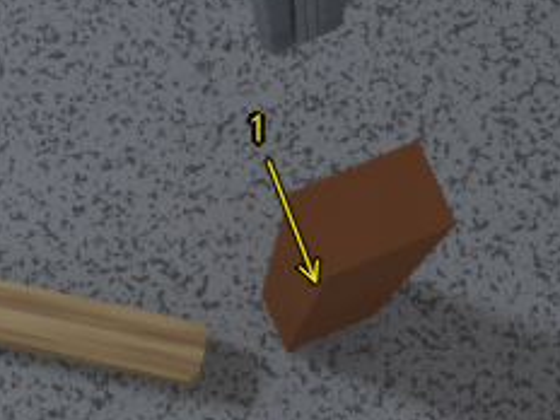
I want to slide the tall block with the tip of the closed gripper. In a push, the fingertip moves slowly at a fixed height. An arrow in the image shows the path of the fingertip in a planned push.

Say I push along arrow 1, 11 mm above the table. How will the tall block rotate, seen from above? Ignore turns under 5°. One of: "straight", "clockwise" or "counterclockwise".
straight
